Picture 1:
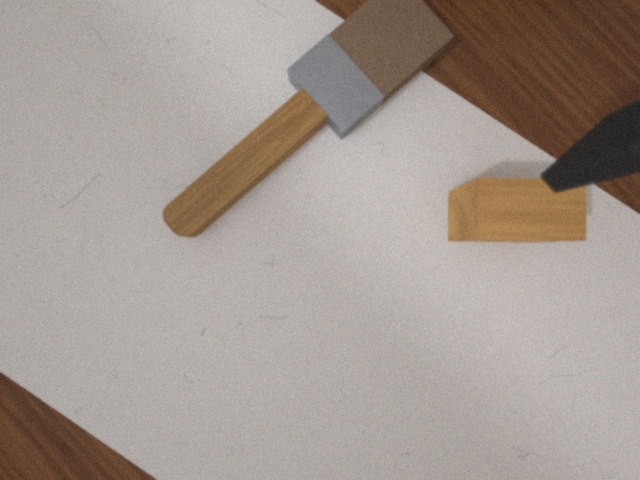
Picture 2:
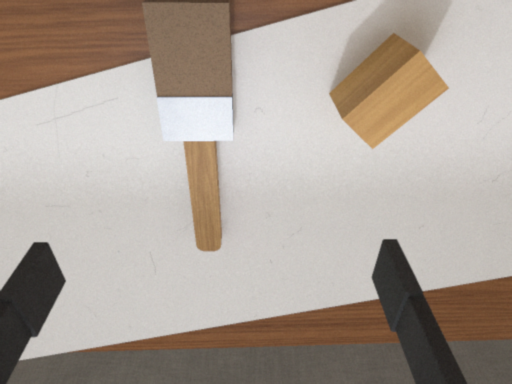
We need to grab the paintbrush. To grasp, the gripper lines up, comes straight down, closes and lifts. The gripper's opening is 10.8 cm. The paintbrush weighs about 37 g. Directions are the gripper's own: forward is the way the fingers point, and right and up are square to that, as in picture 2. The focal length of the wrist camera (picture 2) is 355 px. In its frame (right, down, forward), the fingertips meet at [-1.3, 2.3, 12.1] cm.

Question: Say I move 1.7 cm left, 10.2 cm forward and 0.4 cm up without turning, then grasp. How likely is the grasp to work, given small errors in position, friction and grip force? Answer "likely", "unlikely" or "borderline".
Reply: borderline
